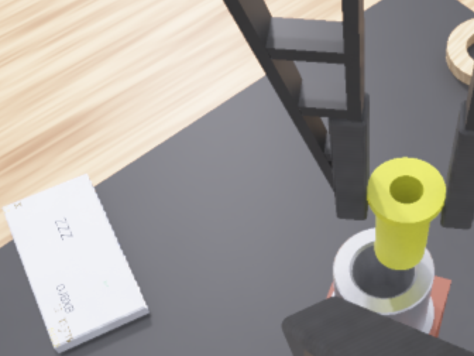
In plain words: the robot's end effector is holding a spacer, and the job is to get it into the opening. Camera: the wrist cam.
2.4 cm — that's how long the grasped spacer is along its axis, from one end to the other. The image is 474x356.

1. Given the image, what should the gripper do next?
Shift the spacer 3.6 mm left and 3.2 mm toward the camera. Then push it straight in.

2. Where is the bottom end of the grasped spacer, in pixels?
[399, 247]

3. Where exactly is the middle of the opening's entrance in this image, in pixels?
[383, 268]

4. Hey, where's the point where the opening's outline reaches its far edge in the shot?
[385, 242]

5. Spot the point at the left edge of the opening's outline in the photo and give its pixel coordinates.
[352, 266]

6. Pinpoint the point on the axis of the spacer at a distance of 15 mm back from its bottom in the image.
[403, 212]

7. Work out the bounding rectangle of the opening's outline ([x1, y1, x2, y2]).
[352, 242, 414, 296]

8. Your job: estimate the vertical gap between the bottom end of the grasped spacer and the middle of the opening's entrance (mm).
5.0

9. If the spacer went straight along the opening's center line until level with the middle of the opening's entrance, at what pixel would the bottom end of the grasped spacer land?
[398, 258]

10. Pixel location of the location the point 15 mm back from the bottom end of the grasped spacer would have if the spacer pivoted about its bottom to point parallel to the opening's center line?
[403, 211]
